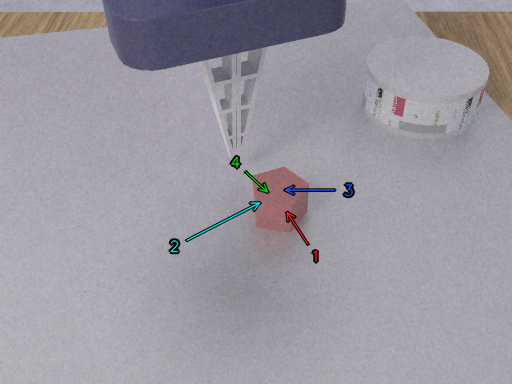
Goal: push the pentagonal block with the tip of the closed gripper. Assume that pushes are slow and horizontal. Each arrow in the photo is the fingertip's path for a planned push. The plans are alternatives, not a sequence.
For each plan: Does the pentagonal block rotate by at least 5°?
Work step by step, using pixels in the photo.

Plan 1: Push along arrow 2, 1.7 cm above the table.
Center of mass: [278, 199]
Path: [186, 240] to [259, 203]
The line of the push goes through the center of mass.
That leaves almost no lever to turn it.
Answer: No.

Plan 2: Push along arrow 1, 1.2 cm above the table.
Center of mass: [278, 199]
Path: [307, 244] to [287, 212]
The line of the push goes through the center of mass.
That leaves almost no lever to turn it.
Answer: No.
